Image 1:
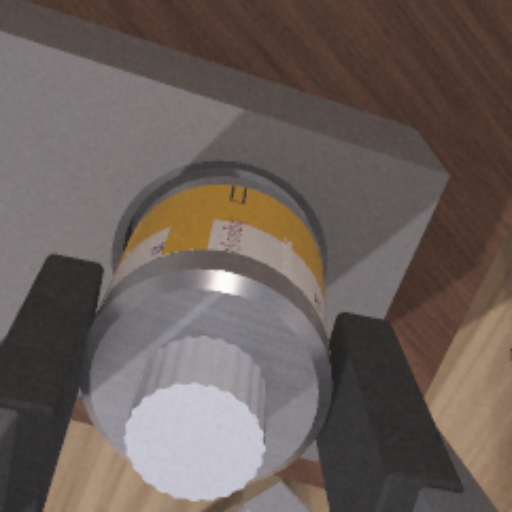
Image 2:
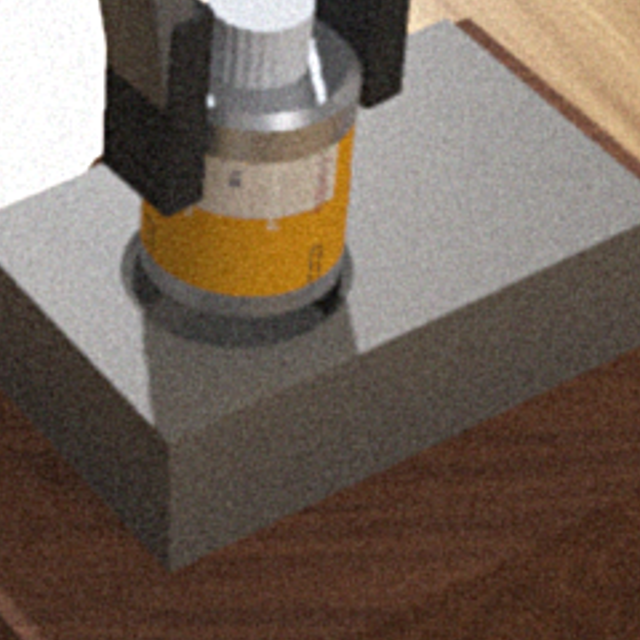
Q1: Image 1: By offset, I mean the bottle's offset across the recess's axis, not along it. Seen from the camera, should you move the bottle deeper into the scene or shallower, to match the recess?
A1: Deeper
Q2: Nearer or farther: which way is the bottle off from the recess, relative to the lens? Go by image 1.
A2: Nearer
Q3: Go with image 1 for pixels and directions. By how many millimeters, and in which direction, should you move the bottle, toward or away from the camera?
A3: 1.4 mm away from the camera
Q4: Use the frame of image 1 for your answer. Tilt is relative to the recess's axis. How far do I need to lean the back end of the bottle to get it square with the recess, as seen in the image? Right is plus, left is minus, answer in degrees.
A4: 4°
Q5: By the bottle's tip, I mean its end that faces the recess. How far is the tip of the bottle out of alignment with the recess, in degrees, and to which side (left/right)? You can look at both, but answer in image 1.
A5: 4 degrees, right
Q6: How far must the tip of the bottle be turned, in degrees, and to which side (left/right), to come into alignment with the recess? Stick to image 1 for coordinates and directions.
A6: 4 degrees, left
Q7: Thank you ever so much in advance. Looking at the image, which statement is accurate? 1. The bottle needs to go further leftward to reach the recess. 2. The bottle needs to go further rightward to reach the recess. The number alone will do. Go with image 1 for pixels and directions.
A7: 1
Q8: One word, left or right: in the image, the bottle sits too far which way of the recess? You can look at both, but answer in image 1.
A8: right
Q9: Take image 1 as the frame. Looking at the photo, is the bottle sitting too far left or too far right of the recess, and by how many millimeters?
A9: Too far right, 1.1 mm
